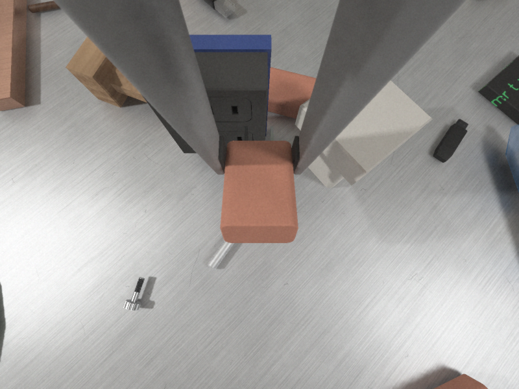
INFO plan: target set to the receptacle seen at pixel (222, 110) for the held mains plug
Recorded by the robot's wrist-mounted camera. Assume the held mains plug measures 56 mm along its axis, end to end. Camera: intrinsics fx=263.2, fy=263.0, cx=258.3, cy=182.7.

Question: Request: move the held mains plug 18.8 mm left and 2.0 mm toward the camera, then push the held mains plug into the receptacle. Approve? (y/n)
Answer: No. Swing the held mains plug's tail end 17° away from the camera, pivoting on its tip. Then make that move, and slide it straight in.
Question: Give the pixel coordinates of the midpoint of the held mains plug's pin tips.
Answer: (258, 129)
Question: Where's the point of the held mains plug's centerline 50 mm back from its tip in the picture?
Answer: (259, 220)
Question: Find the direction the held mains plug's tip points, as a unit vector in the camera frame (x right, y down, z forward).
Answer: [0.00, -0.85, 0.53]
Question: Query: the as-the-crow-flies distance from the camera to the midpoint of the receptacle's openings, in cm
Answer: 13.9 cm
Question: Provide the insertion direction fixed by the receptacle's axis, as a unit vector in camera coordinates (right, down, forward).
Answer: [0.00, -0.96, 0.27]
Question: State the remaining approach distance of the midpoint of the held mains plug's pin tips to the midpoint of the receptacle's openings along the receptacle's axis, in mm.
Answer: 8.9 mm
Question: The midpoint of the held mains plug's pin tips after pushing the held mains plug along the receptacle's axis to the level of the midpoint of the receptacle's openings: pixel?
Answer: (258, 114)
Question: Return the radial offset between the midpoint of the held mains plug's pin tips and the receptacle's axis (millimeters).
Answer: 18.9 mm
